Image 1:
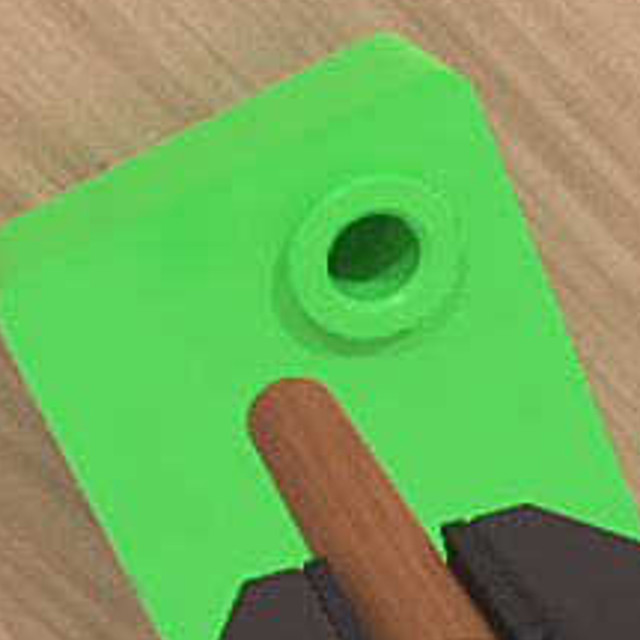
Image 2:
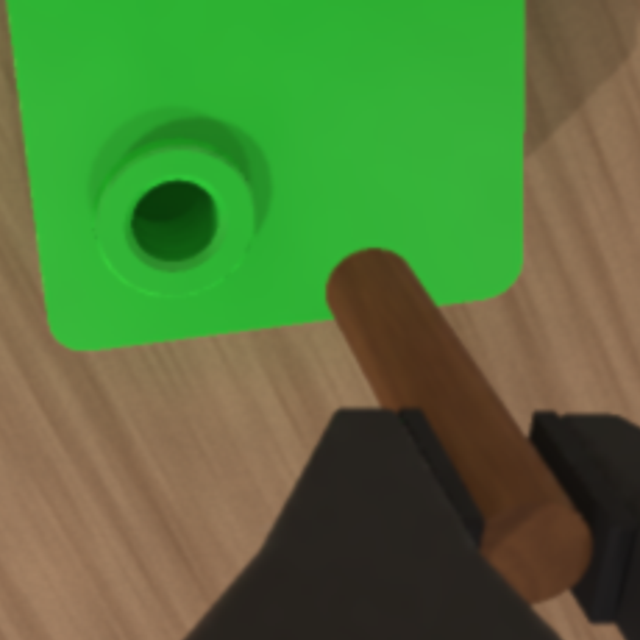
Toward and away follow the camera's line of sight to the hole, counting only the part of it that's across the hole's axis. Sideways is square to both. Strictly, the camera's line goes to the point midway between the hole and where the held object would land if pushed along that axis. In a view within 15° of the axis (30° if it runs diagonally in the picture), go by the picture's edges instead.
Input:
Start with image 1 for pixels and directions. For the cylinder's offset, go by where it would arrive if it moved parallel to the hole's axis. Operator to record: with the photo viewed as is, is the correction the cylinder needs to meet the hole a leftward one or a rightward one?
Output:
Rightward

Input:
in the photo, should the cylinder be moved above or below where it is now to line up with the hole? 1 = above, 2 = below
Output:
1

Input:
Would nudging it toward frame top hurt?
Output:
No
